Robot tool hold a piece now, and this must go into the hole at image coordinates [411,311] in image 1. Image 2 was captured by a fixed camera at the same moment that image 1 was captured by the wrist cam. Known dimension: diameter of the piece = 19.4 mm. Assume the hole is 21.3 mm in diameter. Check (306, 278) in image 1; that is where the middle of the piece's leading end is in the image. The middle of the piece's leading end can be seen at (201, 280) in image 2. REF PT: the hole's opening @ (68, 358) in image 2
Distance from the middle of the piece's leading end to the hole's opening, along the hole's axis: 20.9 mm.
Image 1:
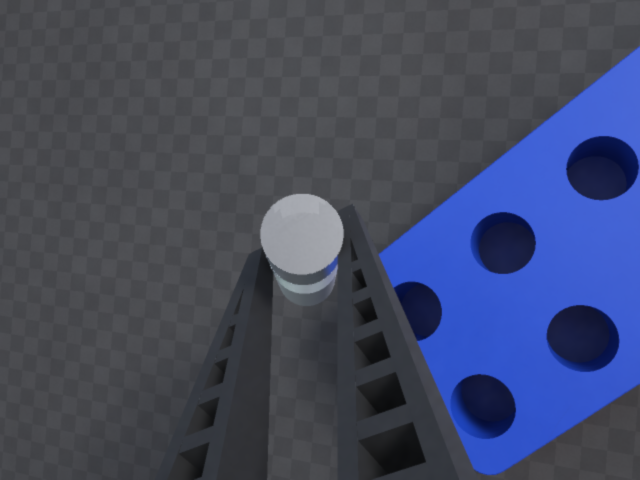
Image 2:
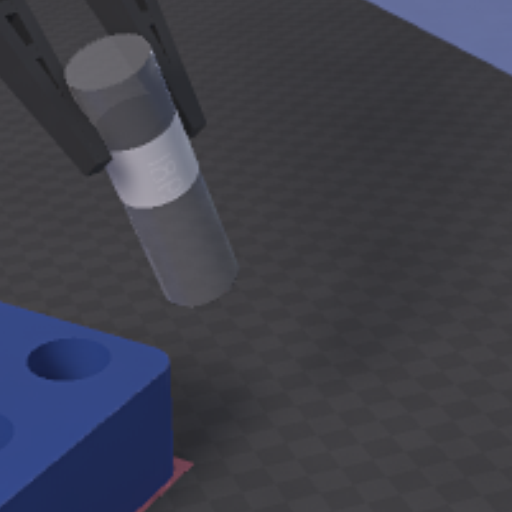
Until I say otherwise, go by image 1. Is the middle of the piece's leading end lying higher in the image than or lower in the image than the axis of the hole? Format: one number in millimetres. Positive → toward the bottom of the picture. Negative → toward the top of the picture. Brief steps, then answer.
Leading end at (306, 278), hole at (411, 311)
Gap along the axis ≈ 20.9 mm
Pushed straight in, it lands at (327, 279)
Its miss has a component of 30.5 px toward the top of the picture
Scale that way ≈ 2.74 px/mm
Offset = 30.5 / 2.74 = 11.1 mm
So: -11.1

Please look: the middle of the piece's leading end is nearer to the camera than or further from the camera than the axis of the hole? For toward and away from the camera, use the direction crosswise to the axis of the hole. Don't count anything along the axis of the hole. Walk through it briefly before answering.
Image 1: leading end at (306, 278), hole at (411, 311)
Image 2: leading end at (201, 280), hole at (68, 358)
Let g be the gap along the axis, d the offset away from image 1's camera, and s the offset downward in image 1
s ≈ -11.1 mm
In image 1 it looks 34.0 mm out along the axis: 0.21 g + 0.97 d + 0.12 s = 34.0
In image 2 it looks 16.5 mm out along the axis: 0.86 g + 0.12 d + 0.49 s = 16.5
Solving: g = 21.1 mm, d = 31.9 mm
So: further

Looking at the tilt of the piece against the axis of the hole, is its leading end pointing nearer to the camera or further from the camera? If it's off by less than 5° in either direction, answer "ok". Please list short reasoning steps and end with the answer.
Leading end at (306, 278)
50 mm back along its center line: (303, 247)
If it were straight, that would be at (235, 272)
The difference has a component of 61.2 px nearer to the camera
At about 3.44 px/mm, that's 61.2 / 3.44 = 17.8 mm
Its back end leans asin(17.8 / 50) = 21° that way, so its leading end points further from the camera
So: further

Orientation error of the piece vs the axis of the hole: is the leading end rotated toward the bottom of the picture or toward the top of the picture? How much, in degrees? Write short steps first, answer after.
Leading end at (306, 278)
50 mm back along its center line: (303, 247)
If it were straight, that would be at (235, 272)
The difference has a component of 24.7 px toward the top of the picture
At about 3.81 px/mm, that's 24.7 / 3.81 = 6.5 mm
Its back end leans asin(6.5 / 50) = 7° that way, so its leading end points toward the bottom of the picture
So: down, 7°

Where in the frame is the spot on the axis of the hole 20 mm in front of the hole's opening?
(398, 312)

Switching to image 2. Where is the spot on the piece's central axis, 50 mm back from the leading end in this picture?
(132, 120)

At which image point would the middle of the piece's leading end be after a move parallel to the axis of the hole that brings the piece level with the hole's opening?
(203, 354)

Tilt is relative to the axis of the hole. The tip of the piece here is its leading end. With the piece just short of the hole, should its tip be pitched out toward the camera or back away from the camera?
Out toward the camera

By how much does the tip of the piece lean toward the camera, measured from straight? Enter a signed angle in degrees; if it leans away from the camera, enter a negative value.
-14°
